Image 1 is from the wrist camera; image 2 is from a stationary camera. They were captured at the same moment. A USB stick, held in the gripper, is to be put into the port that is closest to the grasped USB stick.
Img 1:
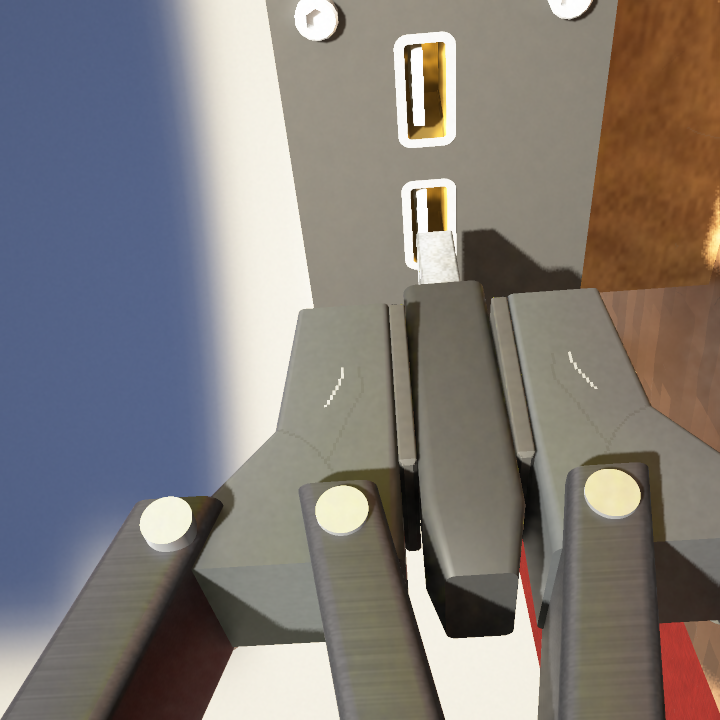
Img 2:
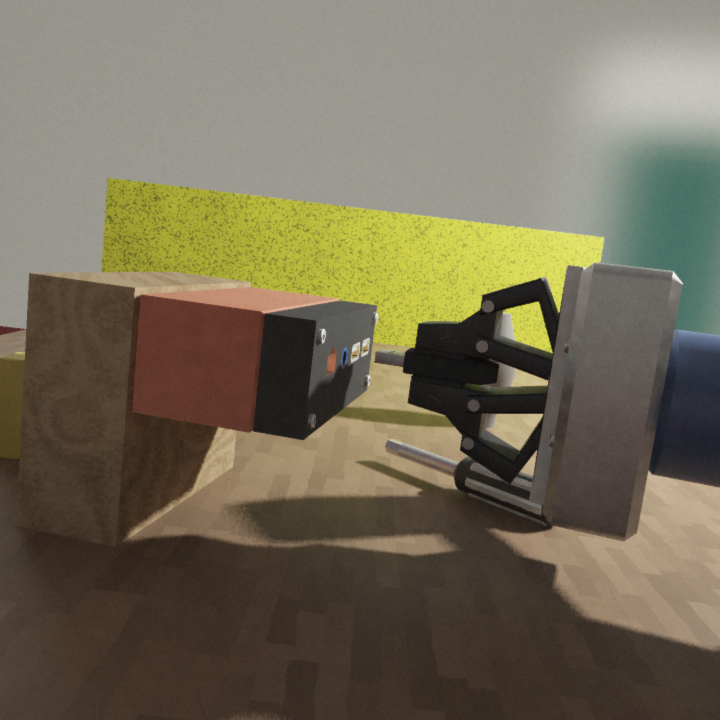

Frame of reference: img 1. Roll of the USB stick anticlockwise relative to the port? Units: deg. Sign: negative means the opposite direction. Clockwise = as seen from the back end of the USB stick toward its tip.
0

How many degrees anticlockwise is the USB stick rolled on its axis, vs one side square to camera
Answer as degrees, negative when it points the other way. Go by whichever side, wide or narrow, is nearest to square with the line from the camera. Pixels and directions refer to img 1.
-5

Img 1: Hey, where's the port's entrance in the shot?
(429, 225)

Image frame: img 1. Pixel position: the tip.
(435, 268)

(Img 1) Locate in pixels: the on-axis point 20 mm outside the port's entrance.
(442, 323)

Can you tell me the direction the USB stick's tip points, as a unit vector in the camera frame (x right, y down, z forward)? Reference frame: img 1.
[-0.02, -0.70, 0.72]

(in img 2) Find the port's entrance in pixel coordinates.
(355, 352)

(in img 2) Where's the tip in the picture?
(377, 355)

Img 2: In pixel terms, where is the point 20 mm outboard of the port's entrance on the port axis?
(403, 359)

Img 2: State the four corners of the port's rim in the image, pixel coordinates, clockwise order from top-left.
(352, 347), (359, 344), (358, 356), (351, 359)

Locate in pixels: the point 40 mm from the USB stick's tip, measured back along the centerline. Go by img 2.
(476, 370)

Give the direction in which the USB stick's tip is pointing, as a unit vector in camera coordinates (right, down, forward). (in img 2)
[-0.97, -0.15, 0.19]

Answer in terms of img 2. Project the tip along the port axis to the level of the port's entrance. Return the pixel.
(355, 352)

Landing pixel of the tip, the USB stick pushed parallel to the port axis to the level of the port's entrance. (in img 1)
(429, 226)
